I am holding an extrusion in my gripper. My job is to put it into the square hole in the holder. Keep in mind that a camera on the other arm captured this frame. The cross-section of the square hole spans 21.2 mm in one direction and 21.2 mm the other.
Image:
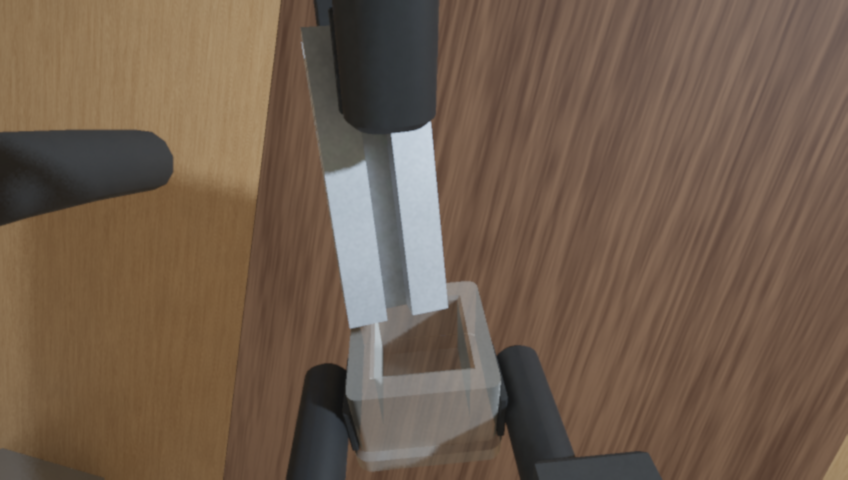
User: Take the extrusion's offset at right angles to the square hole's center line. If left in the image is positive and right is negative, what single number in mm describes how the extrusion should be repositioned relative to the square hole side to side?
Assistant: -5.5 mm
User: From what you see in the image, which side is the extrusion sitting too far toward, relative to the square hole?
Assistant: The left
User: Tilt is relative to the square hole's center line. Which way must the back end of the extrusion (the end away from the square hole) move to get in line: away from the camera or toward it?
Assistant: Toward it
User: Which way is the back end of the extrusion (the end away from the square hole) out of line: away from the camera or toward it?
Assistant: Away from the camera
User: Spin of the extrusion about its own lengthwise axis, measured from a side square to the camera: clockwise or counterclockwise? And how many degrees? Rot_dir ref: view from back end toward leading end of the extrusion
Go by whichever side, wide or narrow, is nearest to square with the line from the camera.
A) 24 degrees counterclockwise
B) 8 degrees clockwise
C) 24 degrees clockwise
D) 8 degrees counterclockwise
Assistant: D
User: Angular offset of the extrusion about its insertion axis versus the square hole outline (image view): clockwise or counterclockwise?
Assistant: counterclockwise
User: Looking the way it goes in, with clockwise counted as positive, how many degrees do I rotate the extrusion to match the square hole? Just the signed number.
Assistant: +12
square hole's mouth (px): [419, 332]
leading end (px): [390, 299]
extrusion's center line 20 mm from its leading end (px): [379, 210]
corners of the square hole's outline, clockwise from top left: [375, 304], [457, 297], [470, 365], [373, 375]
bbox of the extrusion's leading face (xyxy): [342, 275, 447, 328]
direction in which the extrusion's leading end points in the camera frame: [0.10, 0.96, 0.27]
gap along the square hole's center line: 11.7 mm
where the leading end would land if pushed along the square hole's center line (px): [395, 334]
